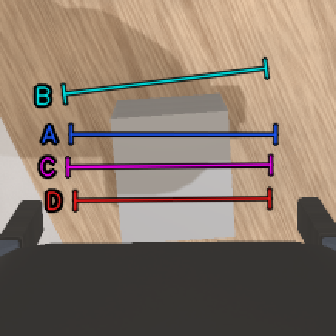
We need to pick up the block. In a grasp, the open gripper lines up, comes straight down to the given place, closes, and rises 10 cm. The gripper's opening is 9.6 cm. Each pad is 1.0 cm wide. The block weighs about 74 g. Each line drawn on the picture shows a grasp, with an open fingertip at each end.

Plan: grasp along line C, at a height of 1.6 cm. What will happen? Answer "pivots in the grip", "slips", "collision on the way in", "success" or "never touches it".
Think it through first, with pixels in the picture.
Open fingertips: (67, 167) and (270, 165)
Way in: clear.
The fingers overlap it by 1.0 cm from their tips.
Width at the pads: 5.2 cm
Once gripped, the pads press on it head-on.
Weight: about 74 g
Center of mass: (173, 165), 0.1 cm horizontally from the middle of where it's gripped
The pads can hold that.
Answer: success
